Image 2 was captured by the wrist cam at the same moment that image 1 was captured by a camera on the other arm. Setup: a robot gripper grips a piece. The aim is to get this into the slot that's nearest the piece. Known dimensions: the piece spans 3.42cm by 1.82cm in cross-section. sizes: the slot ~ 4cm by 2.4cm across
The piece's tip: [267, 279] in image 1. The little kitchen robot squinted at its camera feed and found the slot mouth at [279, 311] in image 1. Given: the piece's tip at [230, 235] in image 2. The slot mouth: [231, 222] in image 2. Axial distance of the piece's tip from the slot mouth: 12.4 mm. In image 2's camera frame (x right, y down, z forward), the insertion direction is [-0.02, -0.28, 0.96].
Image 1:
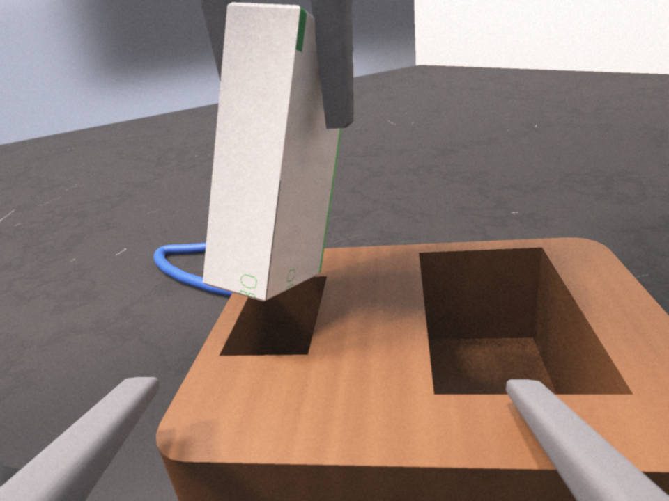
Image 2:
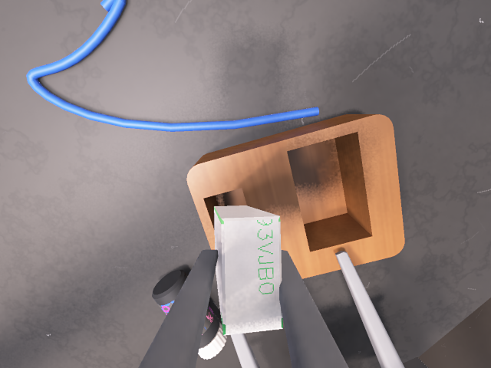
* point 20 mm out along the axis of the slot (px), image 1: [267, 252]
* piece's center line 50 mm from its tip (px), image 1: [289, 96]
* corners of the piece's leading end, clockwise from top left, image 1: [207, 285], [270, 262], [317, 274], [263, 301]
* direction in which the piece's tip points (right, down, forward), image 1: [-0.15, 0.96, 0.22]
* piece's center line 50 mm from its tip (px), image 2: [244, 259]
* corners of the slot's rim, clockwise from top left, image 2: [203, 198], [241, 187], [258, 245], [222, 254]
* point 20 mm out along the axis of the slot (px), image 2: [230, 238]
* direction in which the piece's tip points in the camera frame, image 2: [-0.16, 0.04, 0.99]
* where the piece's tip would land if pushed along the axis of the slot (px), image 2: [231, 226]
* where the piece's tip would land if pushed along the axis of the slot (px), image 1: [274, 315]
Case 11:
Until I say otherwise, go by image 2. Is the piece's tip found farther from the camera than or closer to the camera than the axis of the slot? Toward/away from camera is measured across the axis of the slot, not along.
farther
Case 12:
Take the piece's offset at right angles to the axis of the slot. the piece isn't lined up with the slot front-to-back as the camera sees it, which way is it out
back, away from the camera
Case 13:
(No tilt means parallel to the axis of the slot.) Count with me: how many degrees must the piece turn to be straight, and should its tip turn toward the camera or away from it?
19 degrees, toward the camera.
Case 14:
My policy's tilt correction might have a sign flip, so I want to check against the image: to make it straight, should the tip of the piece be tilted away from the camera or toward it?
The tip should be tilted toward the camera.
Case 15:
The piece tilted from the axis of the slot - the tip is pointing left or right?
left
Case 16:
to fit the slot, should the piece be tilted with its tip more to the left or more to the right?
right
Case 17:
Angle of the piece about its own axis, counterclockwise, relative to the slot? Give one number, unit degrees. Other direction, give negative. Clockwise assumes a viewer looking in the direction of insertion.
-16
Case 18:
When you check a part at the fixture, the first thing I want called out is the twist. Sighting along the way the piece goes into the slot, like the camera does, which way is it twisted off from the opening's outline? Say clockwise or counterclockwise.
clockwise
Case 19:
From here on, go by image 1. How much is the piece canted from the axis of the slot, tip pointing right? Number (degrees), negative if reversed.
-17
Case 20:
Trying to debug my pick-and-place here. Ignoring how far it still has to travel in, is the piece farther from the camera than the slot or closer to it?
Closer
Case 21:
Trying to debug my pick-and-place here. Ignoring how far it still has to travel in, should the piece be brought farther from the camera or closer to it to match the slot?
Farther
